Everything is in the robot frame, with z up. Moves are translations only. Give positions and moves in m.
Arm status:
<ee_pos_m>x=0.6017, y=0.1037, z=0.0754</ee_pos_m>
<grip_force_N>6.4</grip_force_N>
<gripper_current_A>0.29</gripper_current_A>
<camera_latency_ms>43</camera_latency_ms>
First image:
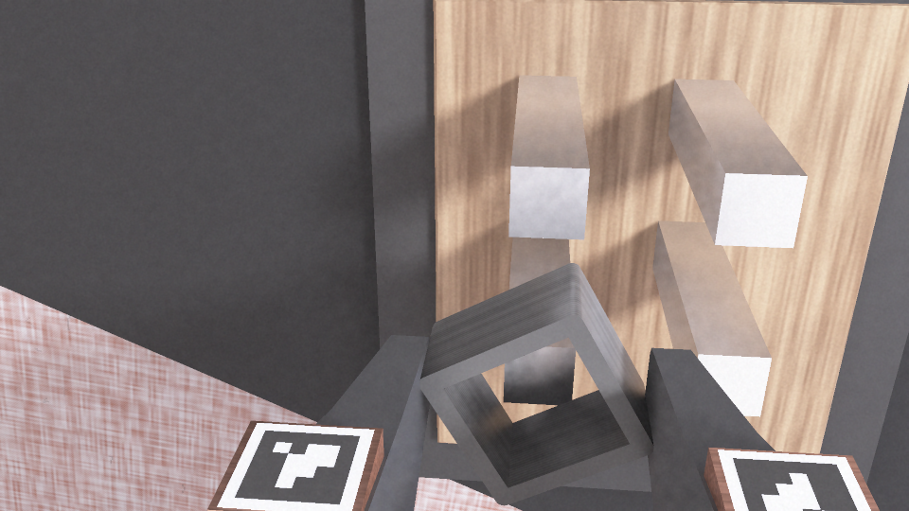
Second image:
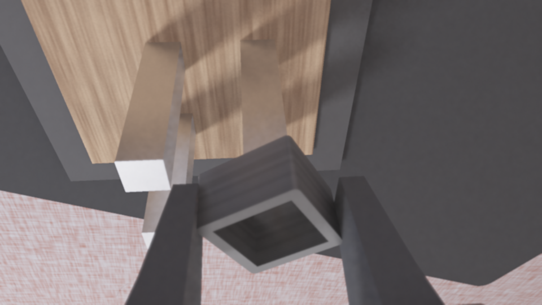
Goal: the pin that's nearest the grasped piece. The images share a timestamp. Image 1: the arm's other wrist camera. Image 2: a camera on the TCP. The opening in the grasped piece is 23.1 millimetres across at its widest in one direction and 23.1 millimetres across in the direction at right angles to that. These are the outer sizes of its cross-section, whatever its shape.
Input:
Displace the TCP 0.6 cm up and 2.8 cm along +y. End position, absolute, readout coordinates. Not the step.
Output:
x=0.6017, y=0.1317, z=0.0814
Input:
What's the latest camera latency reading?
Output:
43 ms
